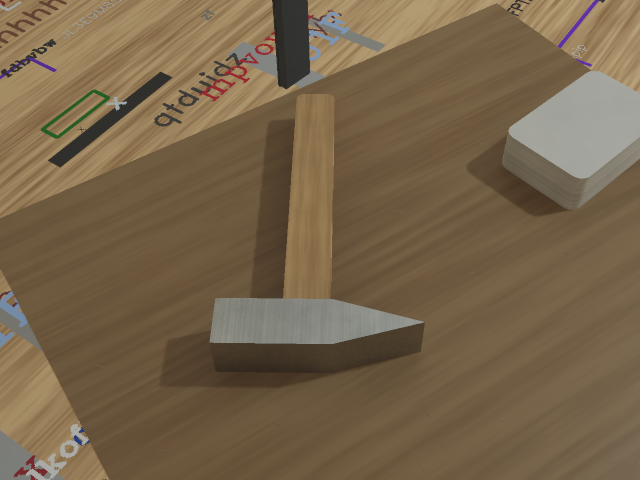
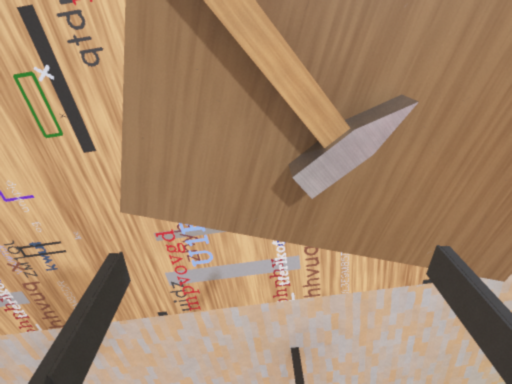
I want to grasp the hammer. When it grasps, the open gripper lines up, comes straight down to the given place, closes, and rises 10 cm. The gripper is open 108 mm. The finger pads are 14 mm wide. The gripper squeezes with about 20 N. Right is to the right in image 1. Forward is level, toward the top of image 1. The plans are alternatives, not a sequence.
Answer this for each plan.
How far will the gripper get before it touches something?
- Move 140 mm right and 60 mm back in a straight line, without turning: All the way
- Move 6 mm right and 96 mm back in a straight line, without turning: All the way
